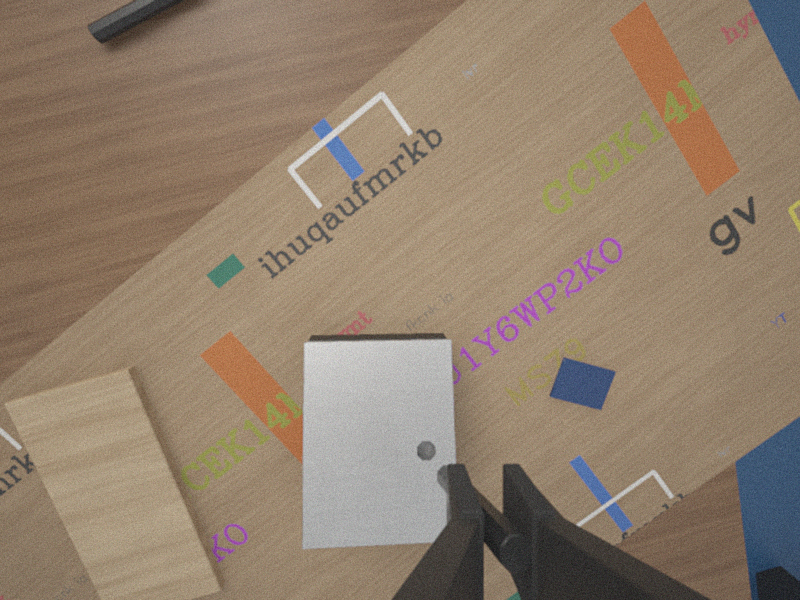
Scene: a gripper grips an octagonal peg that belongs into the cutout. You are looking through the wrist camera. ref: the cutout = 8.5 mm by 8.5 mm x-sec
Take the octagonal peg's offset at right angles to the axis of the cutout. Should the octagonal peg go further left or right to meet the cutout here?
left
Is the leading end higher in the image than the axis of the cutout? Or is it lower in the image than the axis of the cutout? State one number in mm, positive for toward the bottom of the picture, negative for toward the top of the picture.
-1.9
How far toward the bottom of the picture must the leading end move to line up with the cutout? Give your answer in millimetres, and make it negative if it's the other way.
1.9
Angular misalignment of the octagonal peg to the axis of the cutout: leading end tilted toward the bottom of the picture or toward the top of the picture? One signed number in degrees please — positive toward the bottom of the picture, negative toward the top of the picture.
1
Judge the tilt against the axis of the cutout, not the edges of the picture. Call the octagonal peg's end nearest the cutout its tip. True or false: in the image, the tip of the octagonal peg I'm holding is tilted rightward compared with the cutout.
False
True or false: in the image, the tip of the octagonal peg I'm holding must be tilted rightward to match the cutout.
True
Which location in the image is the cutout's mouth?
(426, 450)
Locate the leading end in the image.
(447, 475)
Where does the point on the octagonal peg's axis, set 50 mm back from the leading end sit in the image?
(506, 541)
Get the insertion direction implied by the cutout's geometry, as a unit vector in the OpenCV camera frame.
[-0.06, 0.13, 0.99]
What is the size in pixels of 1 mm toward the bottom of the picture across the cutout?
2.3
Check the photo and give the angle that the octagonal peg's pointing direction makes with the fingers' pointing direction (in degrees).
11 degrees
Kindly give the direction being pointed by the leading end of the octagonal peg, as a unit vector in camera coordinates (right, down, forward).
[-0.14, 0.14, 0.98]
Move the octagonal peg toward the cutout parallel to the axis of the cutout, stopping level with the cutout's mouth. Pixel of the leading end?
(429, 446)
